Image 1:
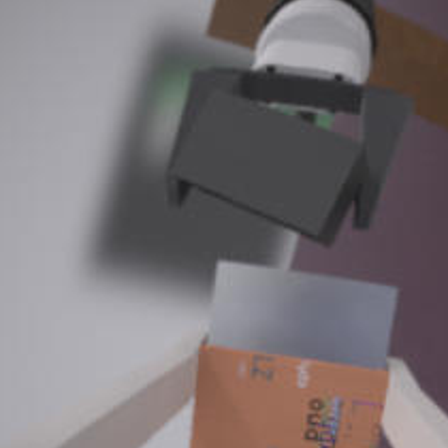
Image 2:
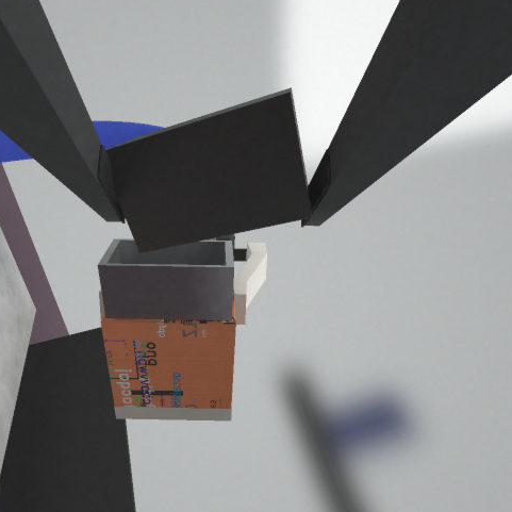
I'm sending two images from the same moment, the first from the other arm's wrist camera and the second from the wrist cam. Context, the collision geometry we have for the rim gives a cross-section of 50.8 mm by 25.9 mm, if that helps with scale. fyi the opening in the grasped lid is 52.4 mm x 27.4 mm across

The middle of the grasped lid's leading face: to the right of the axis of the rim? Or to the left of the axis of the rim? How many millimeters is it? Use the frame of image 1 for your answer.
left, 21 mm
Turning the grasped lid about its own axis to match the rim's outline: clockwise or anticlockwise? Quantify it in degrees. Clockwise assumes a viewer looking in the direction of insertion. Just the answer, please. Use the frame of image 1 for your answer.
anticlockwise, 10 deg
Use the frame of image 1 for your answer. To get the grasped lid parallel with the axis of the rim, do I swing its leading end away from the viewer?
no
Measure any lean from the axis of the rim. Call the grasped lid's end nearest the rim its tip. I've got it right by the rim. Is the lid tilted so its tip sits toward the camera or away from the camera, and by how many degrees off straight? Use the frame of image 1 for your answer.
Tip away from the camera, 4°
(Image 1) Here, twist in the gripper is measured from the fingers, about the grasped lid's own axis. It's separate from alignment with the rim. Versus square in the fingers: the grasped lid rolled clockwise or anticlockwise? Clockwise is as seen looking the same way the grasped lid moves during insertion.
clockwise
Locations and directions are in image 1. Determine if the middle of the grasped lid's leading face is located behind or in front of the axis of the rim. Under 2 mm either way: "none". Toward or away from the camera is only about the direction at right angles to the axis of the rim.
behind
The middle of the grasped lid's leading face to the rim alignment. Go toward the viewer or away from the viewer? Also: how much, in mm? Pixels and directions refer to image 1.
toward, 18 mm
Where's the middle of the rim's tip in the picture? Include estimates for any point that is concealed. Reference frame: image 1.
(308, 274)
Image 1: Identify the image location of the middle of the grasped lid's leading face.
(252, 211)
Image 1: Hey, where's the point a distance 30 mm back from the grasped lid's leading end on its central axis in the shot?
(291, 133)
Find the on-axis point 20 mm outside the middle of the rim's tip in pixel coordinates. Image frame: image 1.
(318, 210)
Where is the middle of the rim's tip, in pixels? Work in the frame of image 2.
(169, 251)
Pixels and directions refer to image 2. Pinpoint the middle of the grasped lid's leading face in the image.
(227, 220)
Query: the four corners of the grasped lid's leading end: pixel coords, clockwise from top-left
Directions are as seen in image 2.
(166, 222), (308, 189), (311, 218), (139, 253)
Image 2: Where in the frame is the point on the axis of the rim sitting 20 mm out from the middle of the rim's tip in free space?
(167, 202)
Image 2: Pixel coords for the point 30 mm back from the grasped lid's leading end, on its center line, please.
(200, 127)
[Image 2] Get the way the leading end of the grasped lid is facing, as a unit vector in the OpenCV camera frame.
[0.28, 0.85, 0.44]
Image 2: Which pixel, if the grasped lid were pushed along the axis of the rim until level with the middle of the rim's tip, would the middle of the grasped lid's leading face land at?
(225, 272)
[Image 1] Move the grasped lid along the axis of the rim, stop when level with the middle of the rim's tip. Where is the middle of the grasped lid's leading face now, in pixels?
(243, 266)
